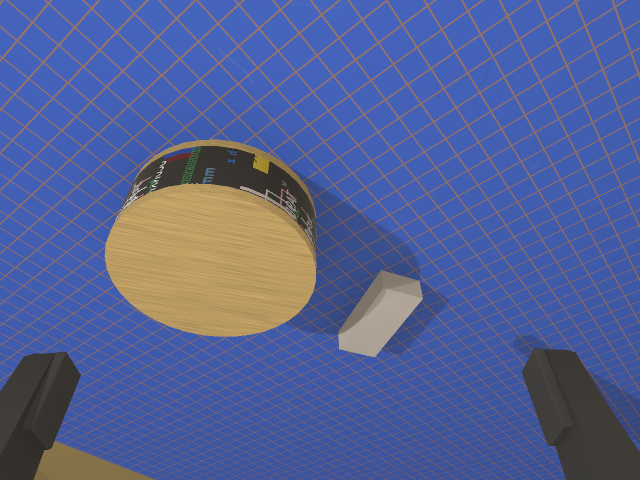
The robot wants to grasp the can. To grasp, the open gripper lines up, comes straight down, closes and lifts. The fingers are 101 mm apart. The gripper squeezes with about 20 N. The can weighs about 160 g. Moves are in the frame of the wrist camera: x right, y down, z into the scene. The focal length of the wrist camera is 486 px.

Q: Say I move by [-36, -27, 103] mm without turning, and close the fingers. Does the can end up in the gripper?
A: Yes
